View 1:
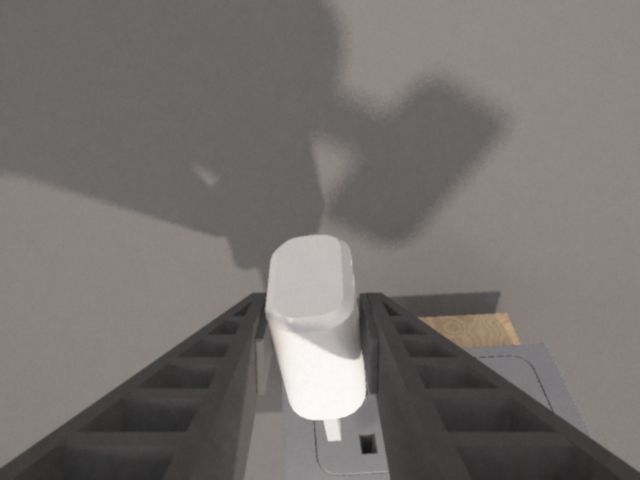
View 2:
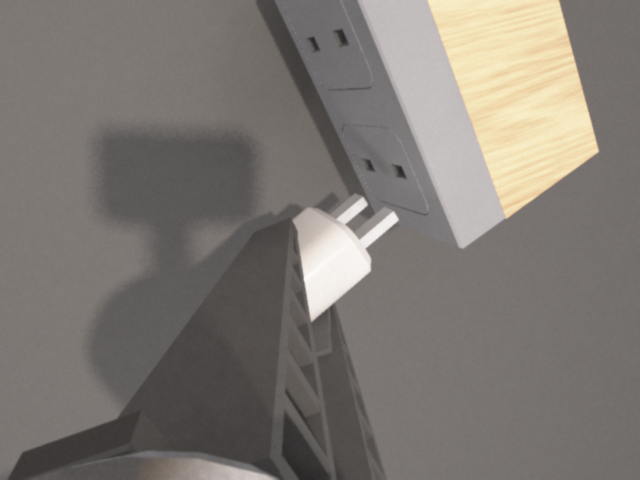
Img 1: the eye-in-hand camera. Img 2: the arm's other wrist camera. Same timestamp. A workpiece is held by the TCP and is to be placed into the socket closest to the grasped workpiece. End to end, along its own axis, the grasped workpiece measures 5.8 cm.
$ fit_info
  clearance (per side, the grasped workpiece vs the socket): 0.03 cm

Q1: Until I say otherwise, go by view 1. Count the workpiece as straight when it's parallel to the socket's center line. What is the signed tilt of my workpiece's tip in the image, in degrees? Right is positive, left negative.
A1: 8°

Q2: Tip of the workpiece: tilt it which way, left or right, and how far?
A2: 8° to the left

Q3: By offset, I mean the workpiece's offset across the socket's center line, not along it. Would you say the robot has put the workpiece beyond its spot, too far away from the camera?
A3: No

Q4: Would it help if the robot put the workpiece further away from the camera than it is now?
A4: Yes

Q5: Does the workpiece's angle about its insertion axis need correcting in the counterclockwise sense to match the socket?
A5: Yes.

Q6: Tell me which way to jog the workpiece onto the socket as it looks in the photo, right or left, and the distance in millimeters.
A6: Right, 10 millimeters

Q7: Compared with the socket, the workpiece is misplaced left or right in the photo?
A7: Left

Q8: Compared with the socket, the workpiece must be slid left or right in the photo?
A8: Right
